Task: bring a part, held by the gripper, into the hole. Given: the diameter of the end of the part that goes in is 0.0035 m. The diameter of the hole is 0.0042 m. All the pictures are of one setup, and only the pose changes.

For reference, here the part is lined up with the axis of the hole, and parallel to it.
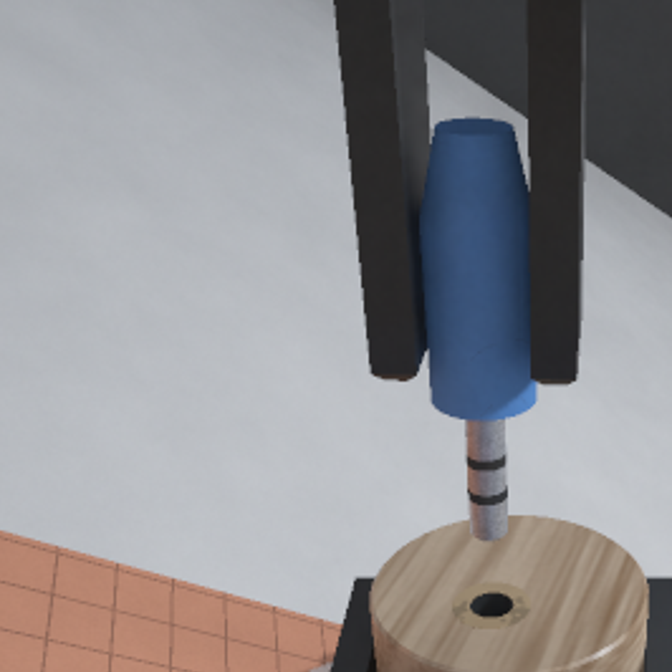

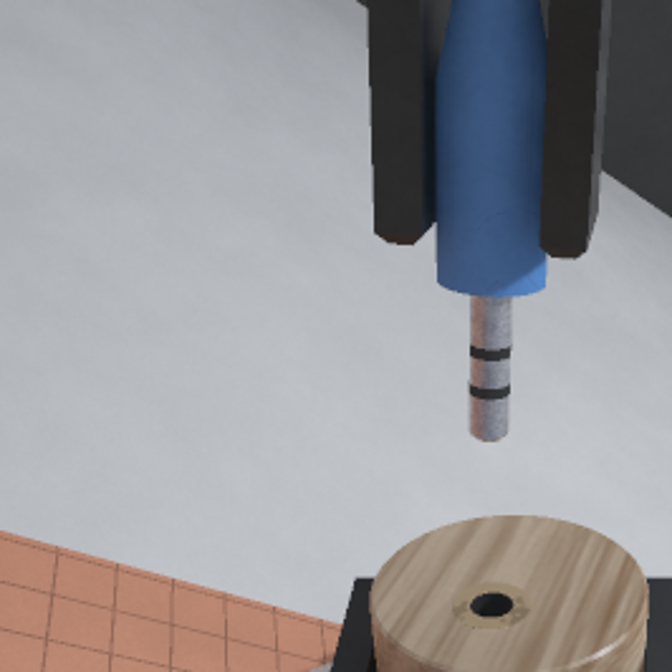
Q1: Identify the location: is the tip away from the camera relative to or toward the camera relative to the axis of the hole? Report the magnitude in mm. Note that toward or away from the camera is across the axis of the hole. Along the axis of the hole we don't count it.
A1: 1.5 mm away

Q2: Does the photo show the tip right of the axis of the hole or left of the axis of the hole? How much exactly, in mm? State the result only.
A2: 0.3 mm right
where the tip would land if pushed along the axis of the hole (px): (494, 595)
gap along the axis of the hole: 17.5 mm

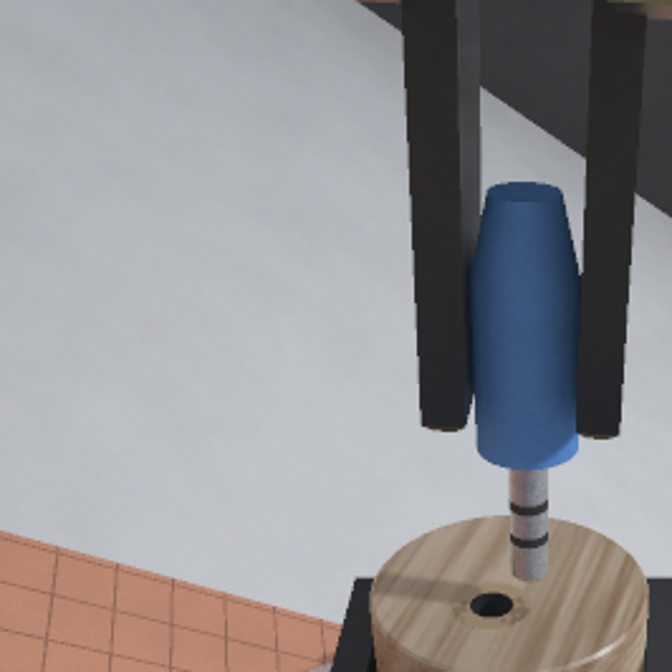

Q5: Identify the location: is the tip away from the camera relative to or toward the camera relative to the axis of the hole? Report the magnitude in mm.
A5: 0.2 mm away

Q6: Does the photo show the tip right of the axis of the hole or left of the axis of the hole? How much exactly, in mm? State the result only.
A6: 3.7 mm right
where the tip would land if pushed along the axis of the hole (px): (530, 602)
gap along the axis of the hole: 3.2 mm

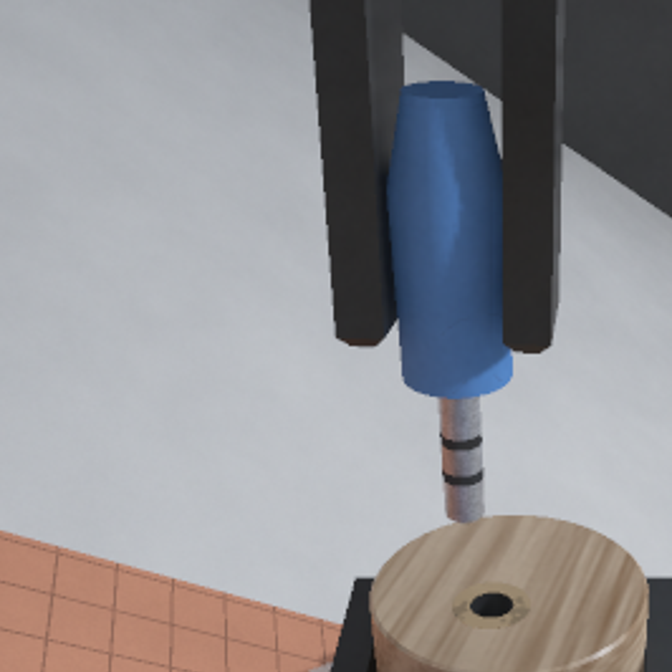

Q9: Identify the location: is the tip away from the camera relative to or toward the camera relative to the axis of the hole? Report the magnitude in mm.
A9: 1.4 mm toward

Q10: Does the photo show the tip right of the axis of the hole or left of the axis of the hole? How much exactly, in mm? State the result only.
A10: 2.1 mm left
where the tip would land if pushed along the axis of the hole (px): (470, 615)
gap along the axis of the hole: 11.0 mm

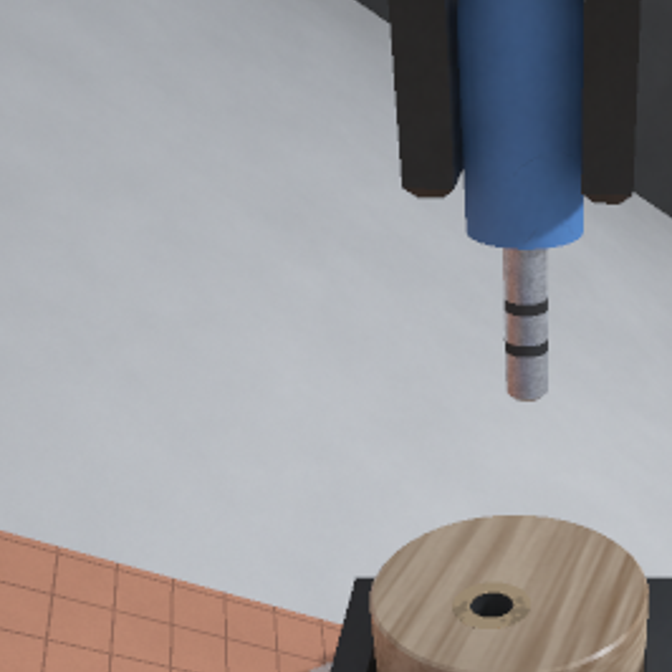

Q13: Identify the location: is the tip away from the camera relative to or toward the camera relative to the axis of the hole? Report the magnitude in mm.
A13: 1.5 mm toward

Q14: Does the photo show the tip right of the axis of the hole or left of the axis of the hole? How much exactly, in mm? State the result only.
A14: 3.6 mm right
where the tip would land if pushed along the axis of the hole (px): (529, 613)
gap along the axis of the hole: 22.9 mm

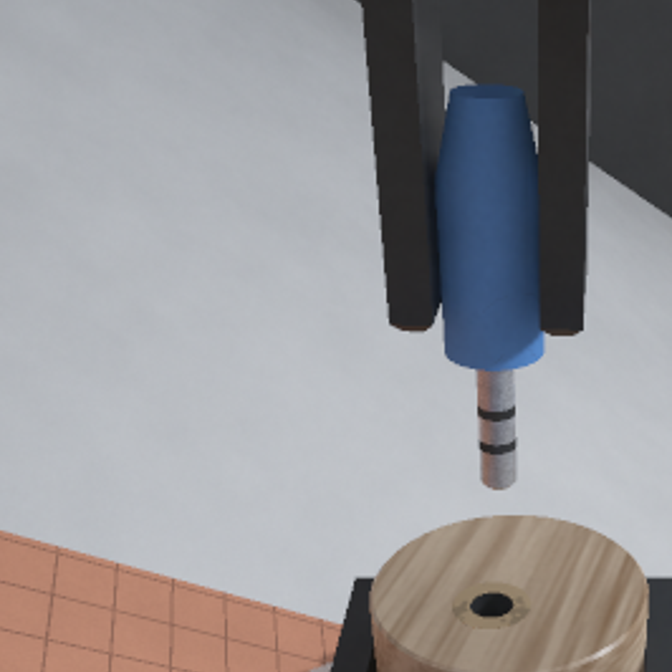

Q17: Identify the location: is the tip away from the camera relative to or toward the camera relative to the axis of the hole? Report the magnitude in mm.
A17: 7.4 mm away

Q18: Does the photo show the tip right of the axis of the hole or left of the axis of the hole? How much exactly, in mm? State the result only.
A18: 1.1 mm right
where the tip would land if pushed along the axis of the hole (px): (501, 562)
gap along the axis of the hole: 9.2 mm

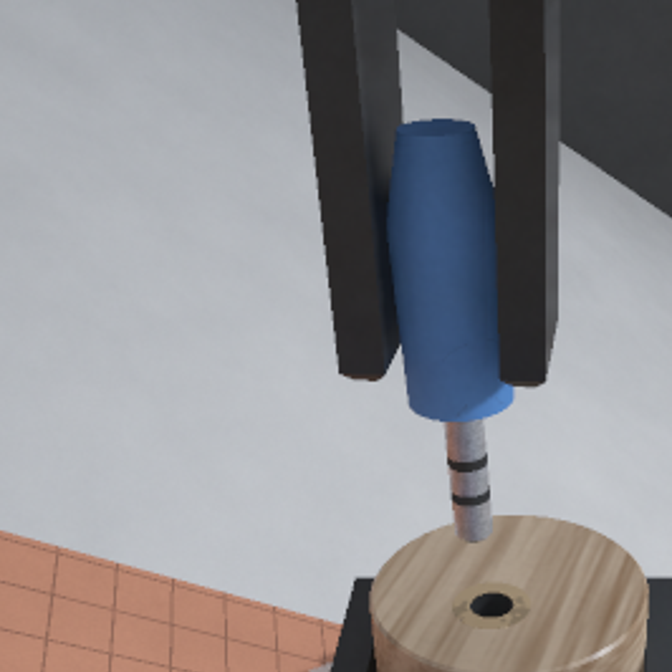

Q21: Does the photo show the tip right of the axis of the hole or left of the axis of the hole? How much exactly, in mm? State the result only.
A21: 1.4 mm left
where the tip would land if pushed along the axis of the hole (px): (477, 605)
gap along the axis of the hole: 8.0 mm
